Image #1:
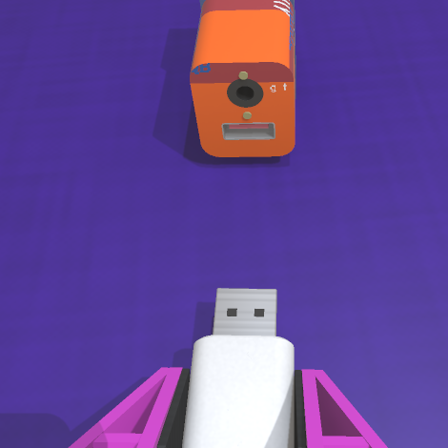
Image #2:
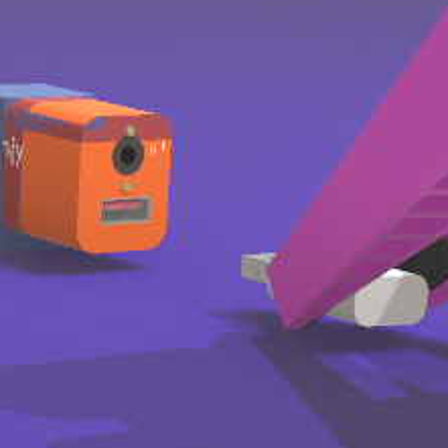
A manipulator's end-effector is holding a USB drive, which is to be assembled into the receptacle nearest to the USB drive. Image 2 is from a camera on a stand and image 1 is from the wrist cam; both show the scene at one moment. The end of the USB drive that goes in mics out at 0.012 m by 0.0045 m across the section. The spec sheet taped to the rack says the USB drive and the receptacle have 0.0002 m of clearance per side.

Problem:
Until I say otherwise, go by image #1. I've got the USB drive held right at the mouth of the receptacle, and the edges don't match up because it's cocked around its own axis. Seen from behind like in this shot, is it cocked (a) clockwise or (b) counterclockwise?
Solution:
a
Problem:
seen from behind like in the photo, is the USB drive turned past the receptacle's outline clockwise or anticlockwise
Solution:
clockwise
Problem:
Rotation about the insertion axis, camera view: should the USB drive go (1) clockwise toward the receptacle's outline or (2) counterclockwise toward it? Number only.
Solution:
2
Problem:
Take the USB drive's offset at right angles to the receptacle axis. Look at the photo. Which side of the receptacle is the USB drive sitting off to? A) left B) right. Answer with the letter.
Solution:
B
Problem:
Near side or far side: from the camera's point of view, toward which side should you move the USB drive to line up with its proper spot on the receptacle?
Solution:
Near side
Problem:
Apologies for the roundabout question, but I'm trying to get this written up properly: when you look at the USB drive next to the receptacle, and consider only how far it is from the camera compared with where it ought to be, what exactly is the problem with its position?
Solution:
It's too far from the camera
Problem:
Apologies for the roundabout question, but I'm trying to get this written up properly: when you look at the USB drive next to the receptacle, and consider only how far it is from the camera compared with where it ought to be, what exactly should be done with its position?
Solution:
Move it closer to the camera
